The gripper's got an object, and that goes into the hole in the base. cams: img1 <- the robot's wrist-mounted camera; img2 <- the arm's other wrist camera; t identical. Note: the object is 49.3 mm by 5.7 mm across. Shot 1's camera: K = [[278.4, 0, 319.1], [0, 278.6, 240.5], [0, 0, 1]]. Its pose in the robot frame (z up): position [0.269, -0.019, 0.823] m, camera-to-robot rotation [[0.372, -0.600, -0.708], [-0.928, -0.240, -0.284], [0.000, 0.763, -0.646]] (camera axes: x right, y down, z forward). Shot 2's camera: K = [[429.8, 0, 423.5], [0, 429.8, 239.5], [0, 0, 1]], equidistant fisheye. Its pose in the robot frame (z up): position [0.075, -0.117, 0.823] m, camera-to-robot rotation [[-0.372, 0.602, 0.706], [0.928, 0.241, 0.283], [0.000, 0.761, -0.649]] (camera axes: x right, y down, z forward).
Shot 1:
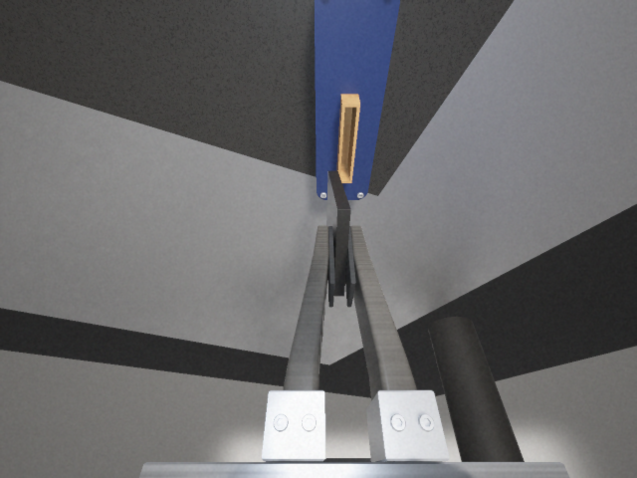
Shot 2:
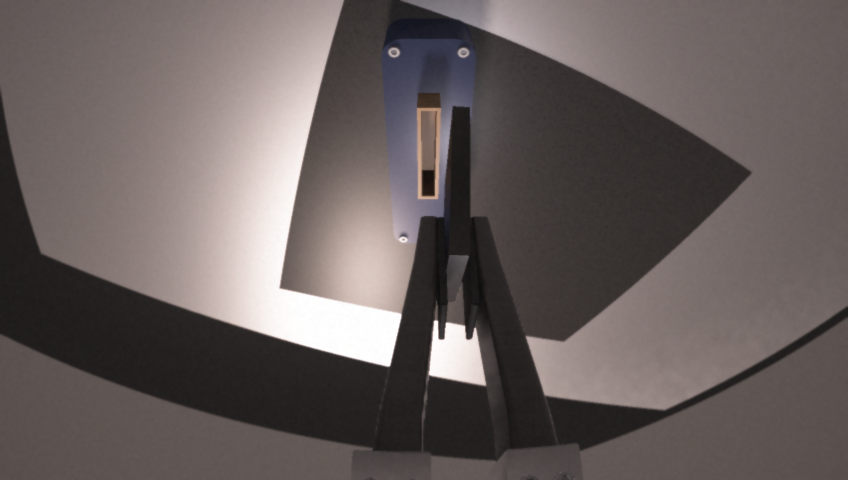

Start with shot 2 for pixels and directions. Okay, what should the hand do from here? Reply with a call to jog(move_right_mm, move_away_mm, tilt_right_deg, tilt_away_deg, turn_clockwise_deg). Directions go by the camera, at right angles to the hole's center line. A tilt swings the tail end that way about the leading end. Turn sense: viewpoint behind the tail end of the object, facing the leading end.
jog(-11.4, 25.0, 4, -17, -1)
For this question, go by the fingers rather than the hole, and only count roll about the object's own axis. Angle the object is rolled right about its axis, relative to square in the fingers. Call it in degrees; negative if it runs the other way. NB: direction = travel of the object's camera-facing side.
1
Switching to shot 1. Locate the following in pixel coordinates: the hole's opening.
(347, 148)
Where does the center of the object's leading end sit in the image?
(331, 209)
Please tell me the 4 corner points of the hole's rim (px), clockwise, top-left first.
(345, 106), (357, 106), (349, 181), (339, 181)
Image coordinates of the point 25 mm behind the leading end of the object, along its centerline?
(335, 229)
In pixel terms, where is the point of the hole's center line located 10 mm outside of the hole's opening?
(348, 157)
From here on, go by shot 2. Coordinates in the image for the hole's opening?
(428, 157)
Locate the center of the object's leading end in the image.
(455, 149)
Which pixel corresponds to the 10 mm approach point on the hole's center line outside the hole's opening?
(428, 171)
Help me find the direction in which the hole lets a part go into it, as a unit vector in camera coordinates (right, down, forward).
[0.00, -0.76, 0.65]
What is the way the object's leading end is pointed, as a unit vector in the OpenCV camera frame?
[0.05, -0.92, 0.39]
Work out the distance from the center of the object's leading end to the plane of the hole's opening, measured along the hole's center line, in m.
0.0273
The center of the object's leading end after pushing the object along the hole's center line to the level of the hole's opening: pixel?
(452, 110)
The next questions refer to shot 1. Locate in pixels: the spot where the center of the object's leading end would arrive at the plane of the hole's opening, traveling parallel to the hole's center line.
(330, 181)
